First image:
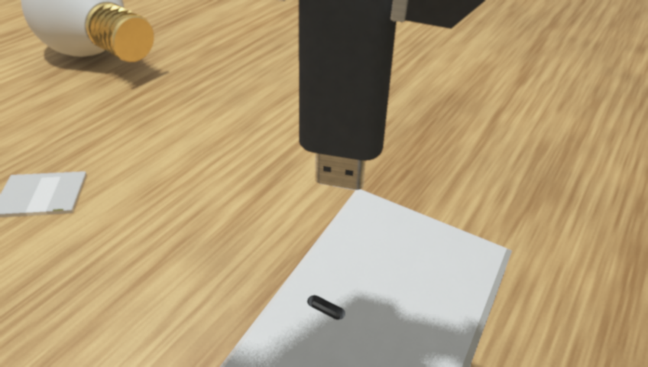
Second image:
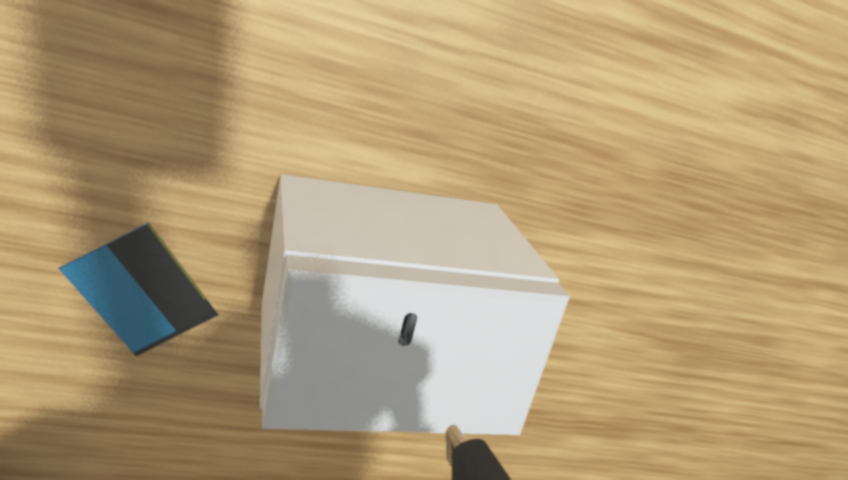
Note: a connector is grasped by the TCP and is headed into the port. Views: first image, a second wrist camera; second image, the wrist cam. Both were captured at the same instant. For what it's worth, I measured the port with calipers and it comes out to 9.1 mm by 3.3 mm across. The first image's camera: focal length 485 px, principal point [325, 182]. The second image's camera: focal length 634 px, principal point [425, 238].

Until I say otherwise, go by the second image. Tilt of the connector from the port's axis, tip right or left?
Left

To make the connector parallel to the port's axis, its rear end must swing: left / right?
Left

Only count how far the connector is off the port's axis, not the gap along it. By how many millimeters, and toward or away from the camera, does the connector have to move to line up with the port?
1.1 mm toward the camera.

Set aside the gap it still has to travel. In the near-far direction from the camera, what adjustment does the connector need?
Move it nearer the camera.

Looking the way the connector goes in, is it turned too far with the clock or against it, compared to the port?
Against it
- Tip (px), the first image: [339, 183]
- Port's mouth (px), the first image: [326, 307]
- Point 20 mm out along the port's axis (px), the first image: [329, 247]
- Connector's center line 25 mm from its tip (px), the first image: [346, 33]
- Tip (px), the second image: [451, 442]
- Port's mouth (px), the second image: [407, 329]
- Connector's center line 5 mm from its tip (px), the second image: [463, 460]
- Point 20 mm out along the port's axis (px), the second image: [427, 385]
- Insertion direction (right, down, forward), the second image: [-0.22, -0.43, 0.88]
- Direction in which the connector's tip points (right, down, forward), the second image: [-0.36, -0.37, 0.86]
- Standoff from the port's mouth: 0.0354 m
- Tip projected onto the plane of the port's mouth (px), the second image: [412, 331]
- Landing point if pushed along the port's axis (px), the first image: [331, 304]
